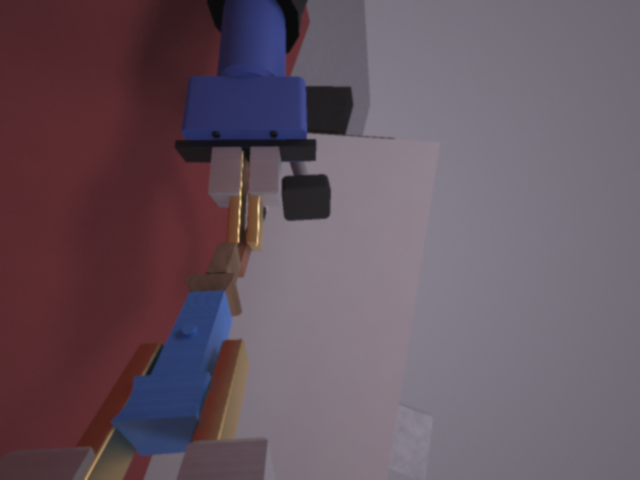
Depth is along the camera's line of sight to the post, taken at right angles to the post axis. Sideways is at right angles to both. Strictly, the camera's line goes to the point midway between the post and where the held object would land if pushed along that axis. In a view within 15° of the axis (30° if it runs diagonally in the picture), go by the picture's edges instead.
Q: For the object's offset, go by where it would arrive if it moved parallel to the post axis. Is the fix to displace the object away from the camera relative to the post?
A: Yes

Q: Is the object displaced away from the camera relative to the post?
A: No

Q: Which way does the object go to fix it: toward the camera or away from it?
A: Away from the camera, 9 mm.

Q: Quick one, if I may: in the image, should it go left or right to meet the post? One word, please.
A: right

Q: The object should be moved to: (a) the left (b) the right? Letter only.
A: b
